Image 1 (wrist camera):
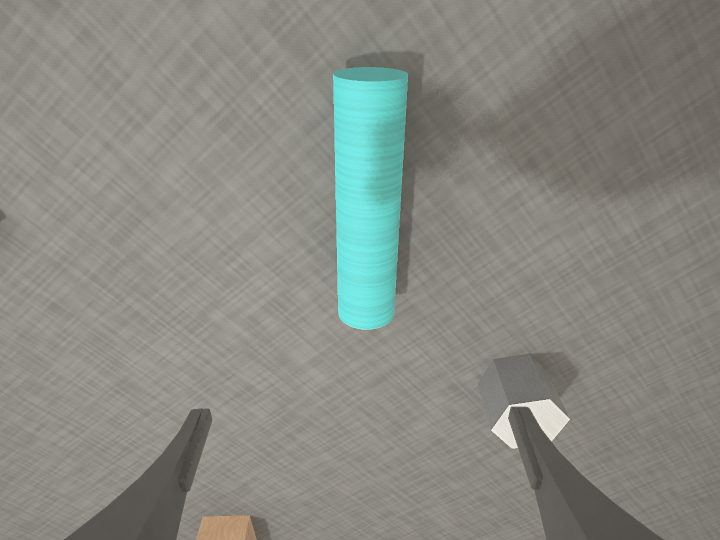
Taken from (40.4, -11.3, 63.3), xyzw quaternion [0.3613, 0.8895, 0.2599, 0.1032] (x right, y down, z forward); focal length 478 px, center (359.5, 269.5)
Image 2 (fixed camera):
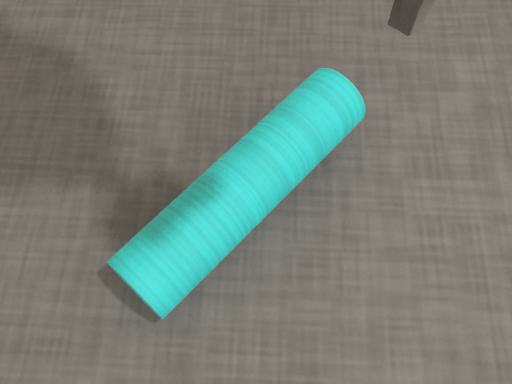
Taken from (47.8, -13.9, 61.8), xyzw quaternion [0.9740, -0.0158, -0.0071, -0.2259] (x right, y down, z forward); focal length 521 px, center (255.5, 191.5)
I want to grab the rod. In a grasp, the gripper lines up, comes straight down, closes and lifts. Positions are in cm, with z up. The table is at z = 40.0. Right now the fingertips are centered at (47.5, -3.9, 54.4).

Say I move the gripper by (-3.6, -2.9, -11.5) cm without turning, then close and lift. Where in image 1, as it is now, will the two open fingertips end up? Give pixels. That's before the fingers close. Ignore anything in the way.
(277, 125) and (468, 124)

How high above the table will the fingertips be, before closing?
2.9 cm

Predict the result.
It slips out of the fingers as they lift.

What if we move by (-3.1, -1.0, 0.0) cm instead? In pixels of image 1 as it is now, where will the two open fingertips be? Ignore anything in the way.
(256, 332) and (592, 329)

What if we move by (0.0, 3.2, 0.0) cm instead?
(298, 465) and (570, 463)

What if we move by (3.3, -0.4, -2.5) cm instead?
(162, 396) and (400, 394)

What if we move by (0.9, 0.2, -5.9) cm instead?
(241, 306) and (451, 305)
